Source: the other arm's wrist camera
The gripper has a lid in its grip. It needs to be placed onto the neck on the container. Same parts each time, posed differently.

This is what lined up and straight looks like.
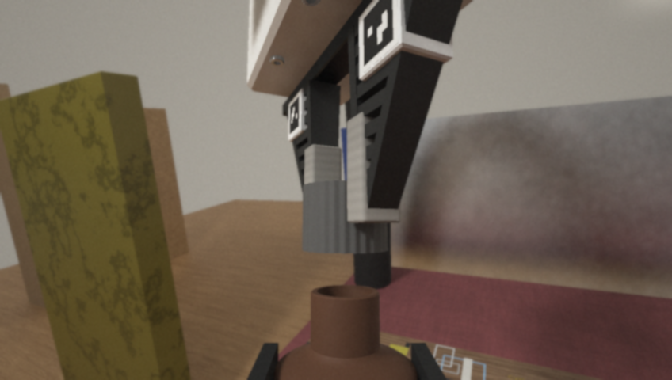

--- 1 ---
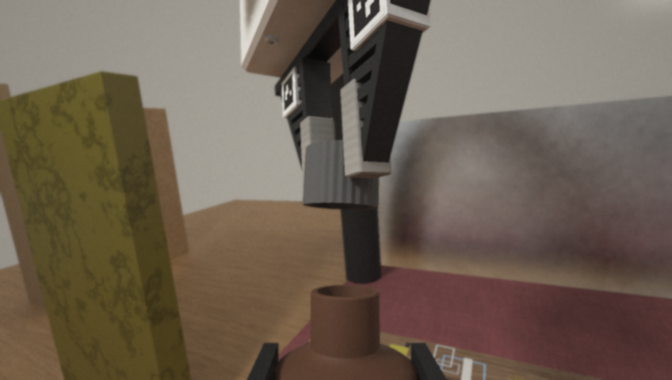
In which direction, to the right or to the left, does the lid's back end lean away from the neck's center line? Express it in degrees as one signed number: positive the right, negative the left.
2
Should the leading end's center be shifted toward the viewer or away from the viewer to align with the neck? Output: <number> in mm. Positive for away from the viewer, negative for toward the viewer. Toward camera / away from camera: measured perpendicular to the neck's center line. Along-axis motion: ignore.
-10
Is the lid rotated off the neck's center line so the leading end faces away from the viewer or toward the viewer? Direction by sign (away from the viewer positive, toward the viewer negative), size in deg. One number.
-2
